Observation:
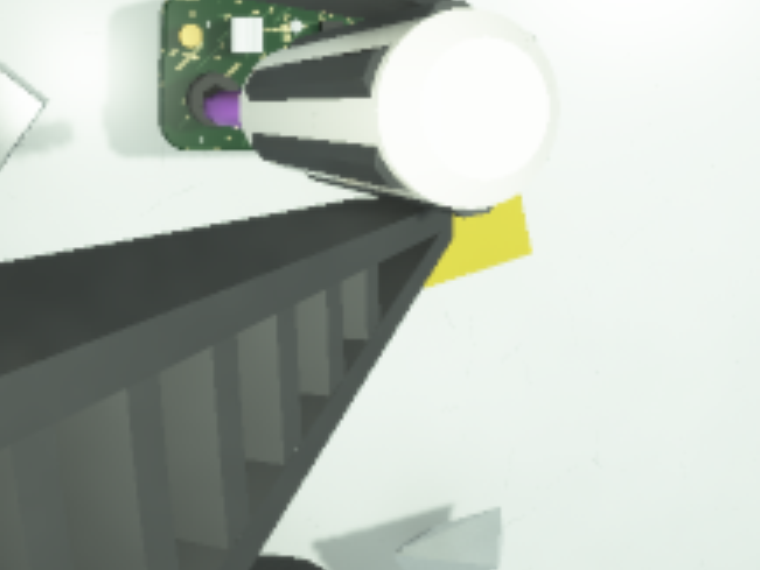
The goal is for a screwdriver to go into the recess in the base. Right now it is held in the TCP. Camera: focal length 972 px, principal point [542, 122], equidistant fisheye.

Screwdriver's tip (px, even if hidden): [218, 108]
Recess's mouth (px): [216, 100]
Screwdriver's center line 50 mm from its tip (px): [269, 108]
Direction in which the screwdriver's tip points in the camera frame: [-0.49, -0.01, 0.87]
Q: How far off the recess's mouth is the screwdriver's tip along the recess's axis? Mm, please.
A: Hard to tell from nearly end-on: probably 8 to 33 mm. A look from the side would help.
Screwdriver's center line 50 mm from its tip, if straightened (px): [252, 124]
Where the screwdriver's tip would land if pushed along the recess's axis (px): [208, 103]
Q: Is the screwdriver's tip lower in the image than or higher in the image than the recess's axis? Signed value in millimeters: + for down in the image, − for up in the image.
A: 0.8
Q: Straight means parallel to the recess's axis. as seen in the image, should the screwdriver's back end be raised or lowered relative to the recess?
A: it should be lowered.
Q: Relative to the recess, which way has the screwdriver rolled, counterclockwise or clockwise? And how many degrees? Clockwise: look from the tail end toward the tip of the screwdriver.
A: Can't tell exactly from this view: somewhere between 15° clockwise and 13° counterclockwise. I'd look again from closer, or from another side.
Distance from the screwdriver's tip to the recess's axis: 2.0 mm
